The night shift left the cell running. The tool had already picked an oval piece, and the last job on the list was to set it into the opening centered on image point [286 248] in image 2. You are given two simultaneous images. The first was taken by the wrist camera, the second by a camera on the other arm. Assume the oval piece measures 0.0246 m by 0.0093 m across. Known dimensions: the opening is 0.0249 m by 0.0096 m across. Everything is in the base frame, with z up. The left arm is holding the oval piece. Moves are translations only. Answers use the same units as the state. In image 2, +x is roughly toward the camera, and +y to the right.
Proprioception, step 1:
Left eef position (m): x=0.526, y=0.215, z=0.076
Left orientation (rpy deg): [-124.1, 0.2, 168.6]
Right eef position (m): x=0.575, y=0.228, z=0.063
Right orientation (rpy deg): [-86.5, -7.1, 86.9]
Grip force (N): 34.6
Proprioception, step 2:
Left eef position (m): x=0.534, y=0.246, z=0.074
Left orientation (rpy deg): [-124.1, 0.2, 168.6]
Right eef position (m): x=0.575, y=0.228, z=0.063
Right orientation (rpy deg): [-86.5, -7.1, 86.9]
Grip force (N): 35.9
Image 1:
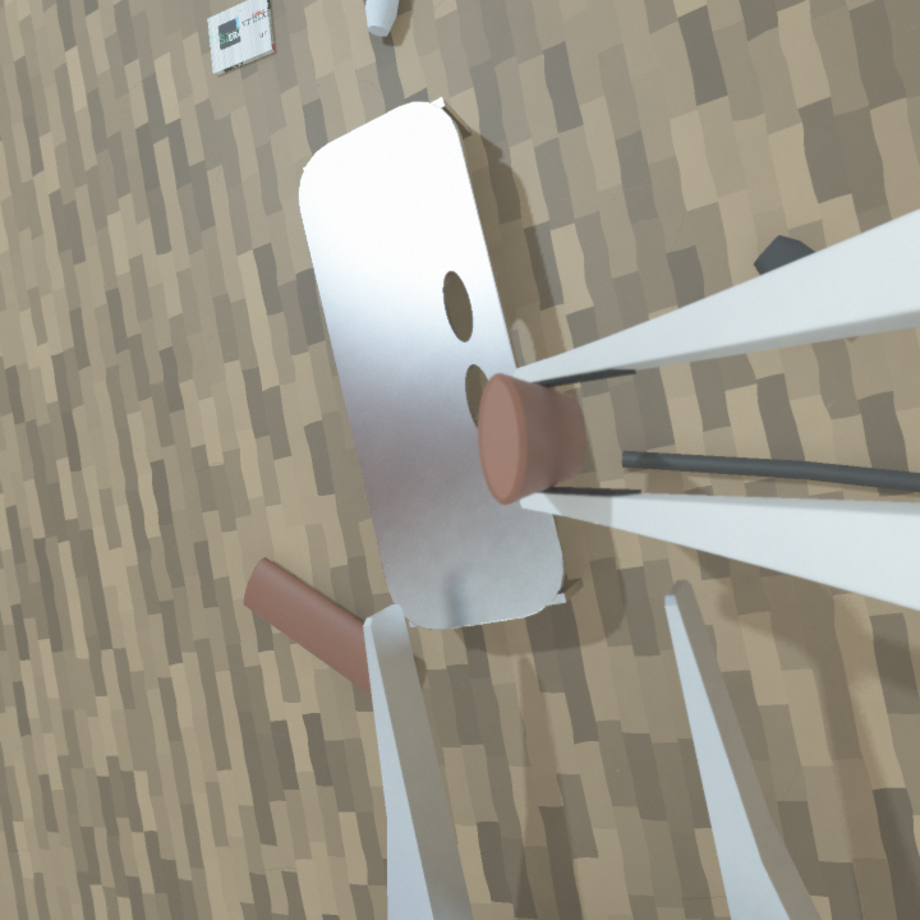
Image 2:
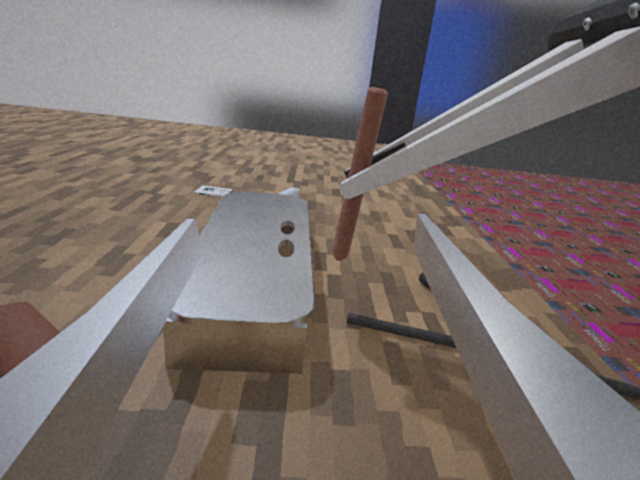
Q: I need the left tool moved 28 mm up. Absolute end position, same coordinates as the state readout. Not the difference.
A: x=0.534, y=0.246, z=0.102
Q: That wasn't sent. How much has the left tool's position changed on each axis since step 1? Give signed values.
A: x=0.008, y=0.031, z=-0.002
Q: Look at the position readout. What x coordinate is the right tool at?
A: 0.575
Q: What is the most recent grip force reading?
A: 35.9 N
